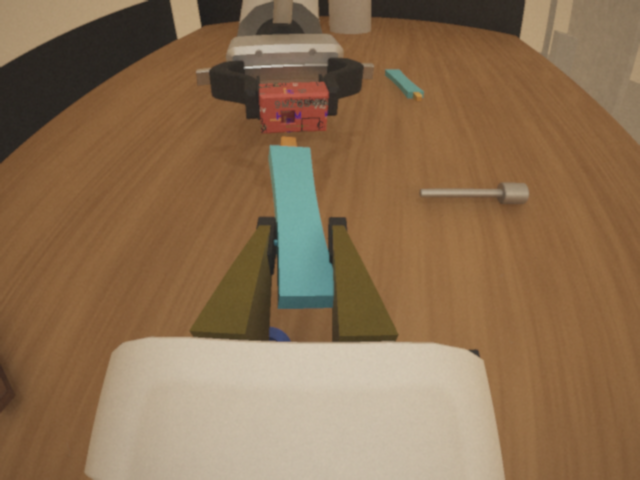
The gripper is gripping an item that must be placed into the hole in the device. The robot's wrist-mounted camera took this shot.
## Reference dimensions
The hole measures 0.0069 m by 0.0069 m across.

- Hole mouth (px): [288, 117]
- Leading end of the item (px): [287, 141]
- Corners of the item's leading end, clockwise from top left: [282, 136], [293, 137], [292, 146], [281, 145]
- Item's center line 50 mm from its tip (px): [297, 222]
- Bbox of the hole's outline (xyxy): [280, 110, 295, 123]
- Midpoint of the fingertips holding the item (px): [302, 227]
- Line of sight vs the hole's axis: 26 degrees
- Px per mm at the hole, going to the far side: 1.8
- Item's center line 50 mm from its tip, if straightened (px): [298, 216]
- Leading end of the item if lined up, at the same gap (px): [290, 134]
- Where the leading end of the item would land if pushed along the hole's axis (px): [285, 123]
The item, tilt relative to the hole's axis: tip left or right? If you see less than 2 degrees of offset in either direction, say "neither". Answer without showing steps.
neither
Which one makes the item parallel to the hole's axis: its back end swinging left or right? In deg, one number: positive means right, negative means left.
+1
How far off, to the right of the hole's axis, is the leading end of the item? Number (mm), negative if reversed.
-2
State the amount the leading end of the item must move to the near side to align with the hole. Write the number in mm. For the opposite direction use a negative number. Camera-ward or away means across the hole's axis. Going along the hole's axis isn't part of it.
+3
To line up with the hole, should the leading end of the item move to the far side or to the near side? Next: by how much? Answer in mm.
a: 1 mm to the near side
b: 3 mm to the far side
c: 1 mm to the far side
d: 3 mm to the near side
d
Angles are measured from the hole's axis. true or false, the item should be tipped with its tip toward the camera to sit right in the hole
false
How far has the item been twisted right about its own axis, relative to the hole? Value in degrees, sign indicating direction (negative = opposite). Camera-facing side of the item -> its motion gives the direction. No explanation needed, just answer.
+8
